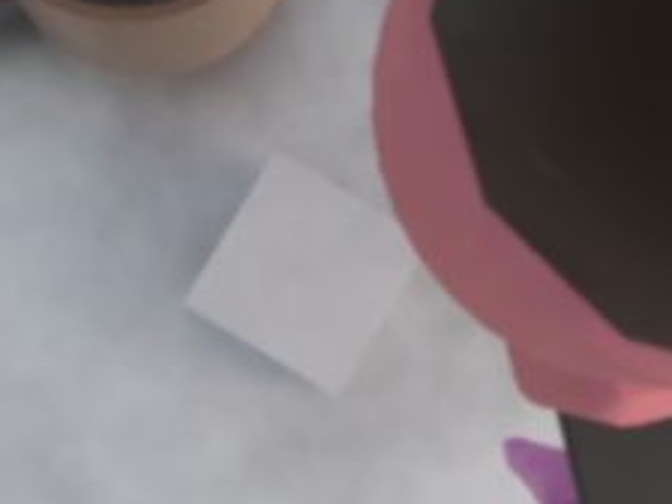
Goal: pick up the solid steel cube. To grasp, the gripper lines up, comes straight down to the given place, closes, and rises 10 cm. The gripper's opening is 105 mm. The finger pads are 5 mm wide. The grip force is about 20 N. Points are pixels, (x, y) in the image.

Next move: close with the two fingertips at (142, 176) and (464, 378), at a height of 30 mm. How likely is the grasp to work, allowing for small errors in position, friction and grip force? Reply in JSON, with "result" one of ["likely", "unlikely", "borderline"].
{"result": "likely"}
